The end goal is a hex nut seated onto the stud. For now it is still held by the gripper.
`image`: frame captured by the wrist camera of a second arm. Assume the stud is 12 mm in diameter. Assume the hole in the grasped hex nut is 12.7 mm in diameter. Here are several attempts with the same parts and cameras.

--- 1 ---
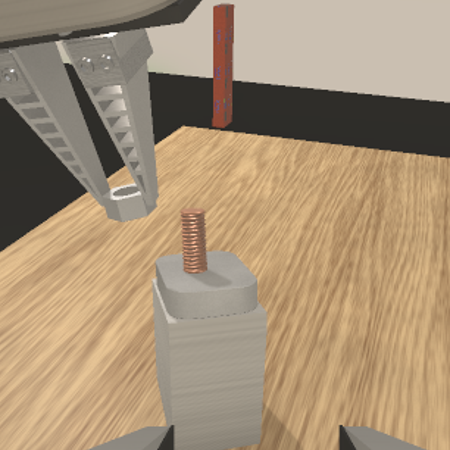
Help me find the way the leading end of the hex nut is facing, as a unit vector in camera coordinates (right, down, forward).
[0.15, 0.88, 0.44]

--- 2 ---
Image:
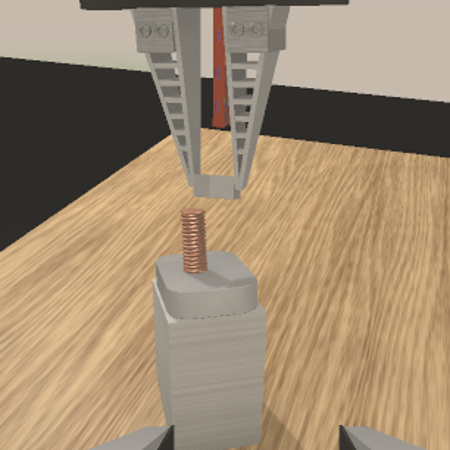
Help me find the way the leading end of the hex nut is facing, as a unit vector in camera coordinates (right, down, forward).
[-0.07, 0.99, 0.14]

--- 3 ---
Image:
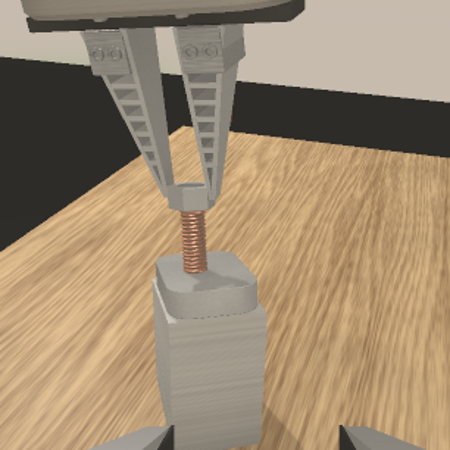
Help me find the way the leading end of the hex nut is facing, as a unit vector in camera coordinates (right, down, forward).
[0.01, 0.95, 0.31]

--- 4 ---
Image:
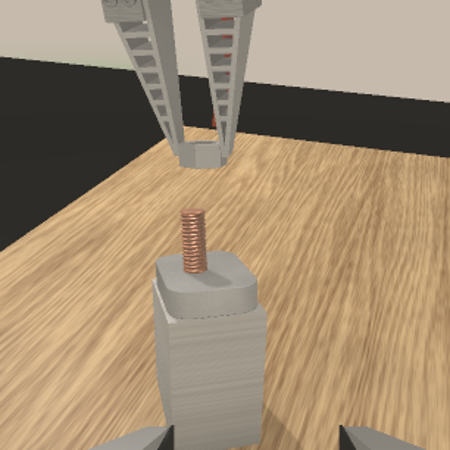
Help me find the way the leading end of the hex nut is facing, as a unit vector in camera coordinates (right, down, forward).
[0.01, 0.95, 0.31]

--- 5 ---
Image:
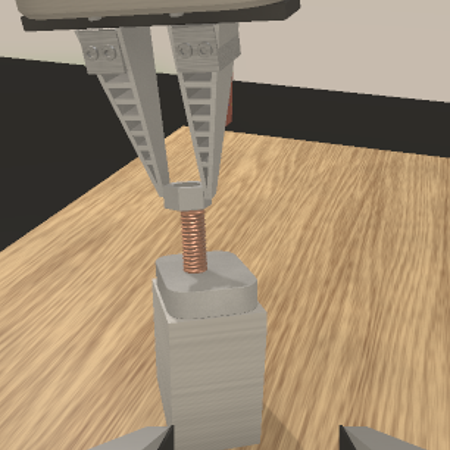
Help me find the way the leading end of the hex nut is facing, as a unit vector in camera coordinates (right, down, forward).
[0.02, 0.95, 0.31]

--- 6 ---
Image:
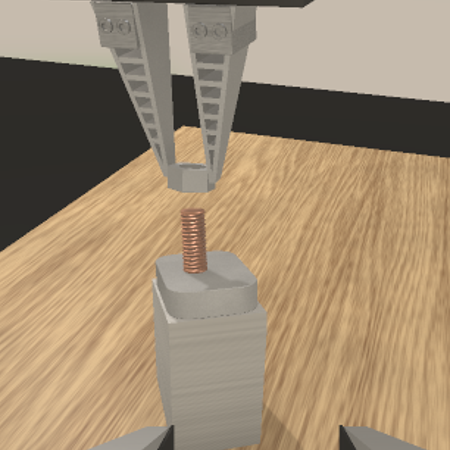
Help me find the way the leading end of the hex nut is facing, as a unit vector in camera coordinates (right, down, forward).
[-0.06, 0.94, 0.33]

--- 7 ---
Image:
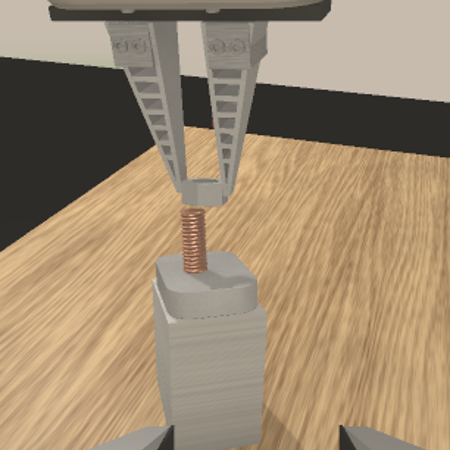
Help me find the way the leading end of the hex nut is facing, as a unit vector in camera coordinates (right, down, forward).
[-0.03, 0.95, 0.30]

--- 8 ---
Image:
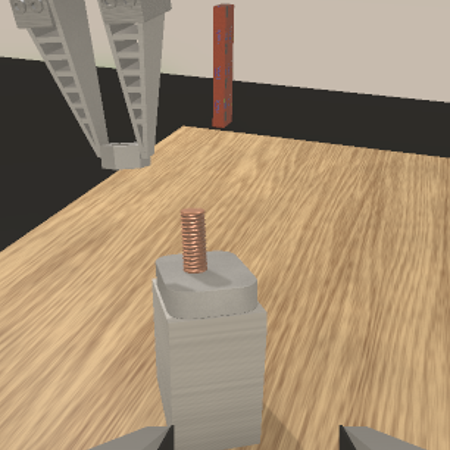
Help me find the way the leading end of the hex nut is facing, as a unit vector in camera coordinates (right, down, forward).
[0.03, 0.96, 0.29]
